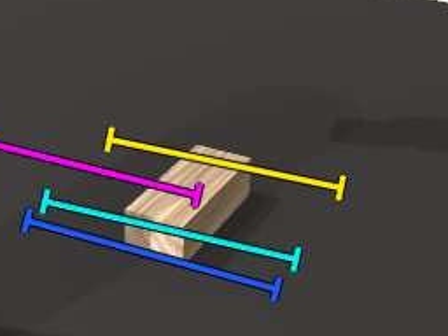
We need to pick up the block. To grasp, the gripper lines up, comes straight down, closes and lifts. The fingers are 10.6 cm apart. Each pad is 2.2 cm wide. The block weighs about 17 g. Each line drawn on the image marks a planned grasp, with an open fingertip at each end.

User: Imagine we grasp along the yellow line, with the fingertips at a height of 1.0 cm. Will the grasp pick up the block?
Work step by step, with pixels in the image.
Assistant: Open fingertips: [109, 139] and [340, 187]
Way in: clear.
The fingers overlap it by 0.8 cm from their tips.
Width at the pads: 2.4 cm
Once gripped, the pads press on it head-on.
Weight: about 17 g
Center of mass: [190, 202], 2.9 cm horizontally from the middle of where it's gripped
The pads can hold that.
Answer: Yes.
